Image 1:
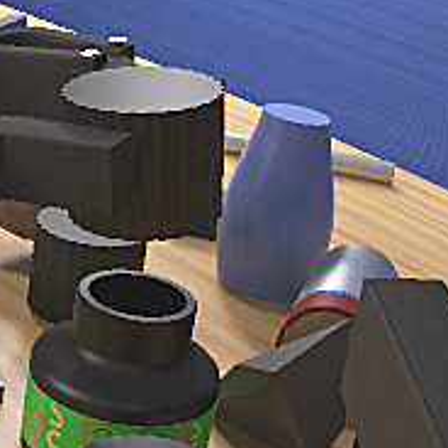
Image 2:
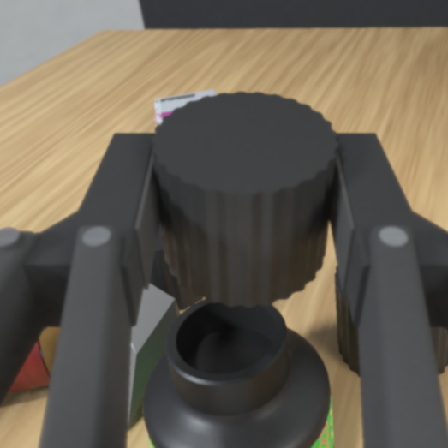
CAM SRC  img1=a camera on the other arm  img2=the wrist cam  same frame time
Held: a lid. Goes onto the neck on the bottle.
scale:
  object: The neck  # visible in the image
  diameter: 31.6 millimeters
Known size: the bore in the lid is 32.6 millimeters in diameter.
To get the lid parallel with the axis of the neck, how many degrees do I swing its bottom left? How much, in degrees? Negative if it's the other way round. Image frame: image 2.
-5.7
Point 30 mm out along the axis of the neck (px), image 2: (208, 239)
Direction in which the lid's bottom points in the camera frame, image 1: [0.07, 0.86, 0.50]
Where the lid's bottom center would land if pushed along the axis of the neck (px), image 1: (129, 306)

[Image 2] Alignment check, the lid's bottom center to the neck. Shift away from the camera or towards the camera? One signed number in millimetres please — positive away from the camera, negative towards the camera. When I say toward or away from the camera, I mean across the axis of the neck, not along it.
-1.0

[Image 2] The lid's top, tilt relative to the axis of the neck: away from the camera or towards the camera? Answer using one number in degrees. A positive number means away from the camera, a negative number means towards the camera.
-7.7
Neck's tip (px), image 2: (225, 333)
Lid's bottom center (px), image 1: (145, 209)
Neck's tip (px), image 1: (137, 294)

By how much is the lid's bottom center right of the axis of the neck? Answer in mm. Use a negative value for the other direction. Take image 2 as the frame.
8.2

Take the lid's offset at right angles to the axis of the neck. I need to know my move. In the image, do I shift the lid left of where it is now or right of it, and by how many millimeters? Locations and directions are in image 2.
Left of it, 8.2 mm
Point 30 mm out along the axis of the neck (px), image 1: (155, 184)
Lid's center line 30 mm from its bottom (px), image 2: (244, 137)
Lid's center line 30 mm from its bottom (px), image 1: (142, 89)
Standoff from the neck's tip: 26.0 mm
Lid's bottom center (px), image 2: (244, 244)
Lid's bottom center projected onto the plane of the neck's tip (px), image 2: (256, 325)

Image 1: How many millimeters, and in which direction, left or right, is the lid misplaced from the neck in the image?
1.5 mm, left

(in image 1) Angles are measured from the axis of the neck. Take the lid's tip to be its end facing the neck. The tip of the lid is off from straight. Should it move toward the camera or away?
toward
